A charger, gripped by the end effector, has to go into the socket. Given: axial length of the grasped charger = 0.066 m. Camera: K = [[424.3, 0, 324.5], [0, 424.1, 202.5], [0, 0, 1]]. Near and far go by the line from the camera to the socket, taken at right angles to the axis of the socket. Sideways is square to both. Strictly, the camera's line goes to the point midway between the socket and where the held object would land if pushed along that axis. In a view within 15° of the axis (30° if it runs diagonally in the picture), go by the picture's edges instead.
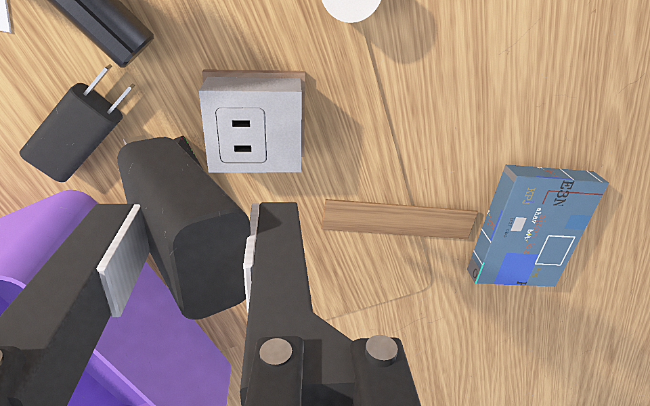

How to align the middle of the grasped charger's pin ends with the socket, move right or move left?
right
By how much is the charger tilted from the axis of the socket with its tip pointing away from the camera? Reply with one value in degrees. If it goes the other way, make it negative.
16.2
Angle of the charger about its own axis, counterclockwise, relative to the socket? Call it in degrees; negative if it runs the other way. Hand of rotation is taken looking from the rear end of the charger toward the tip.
0.0
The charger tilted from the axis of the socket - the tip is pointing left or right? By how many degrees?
left, 25.2°
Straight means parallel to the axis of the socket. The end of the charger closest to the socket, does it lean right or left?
It leans left.
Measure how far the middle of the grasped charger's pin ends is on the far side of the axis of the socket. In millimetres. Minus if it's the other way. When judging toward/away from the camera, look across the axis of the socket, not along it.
-5.7
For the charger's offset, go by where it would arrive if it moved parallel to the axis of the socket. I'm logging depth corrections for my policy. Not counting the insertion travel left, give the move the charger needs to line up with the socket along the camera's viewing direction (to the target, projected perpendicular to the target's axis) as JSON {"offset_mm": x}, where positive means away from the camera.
{"offset_mm": 5.7}
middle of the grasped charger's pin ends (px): (138, 157)
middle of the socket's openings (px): (242, 136)
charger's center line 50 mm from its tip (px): (190, 231)
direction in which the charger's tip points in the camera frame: [-0.56, -0.42, 0.72]
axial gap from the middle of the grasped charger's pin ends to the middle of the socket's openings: 65.3 mm
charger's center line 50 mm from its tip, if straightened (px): (68, 255)
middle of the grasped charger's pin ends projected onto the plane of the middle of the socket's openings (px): (182, 95)
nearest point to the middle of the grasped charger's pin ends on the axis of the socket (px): (224, 208)
